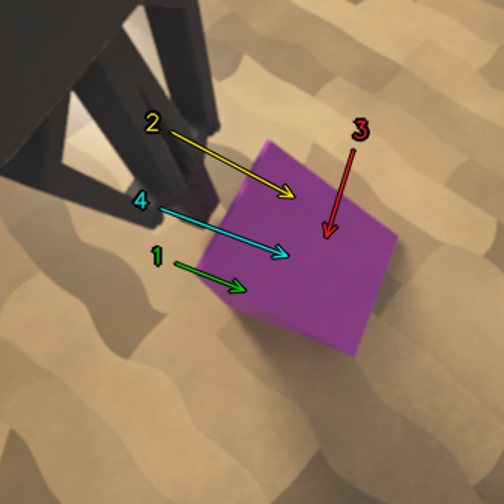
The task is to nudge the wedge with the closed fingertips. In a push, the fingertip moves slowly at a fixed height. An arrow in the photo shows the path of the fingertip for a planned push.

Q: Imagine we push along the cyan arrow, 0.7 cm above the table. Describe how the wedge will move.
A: It slides along with almost no turn.
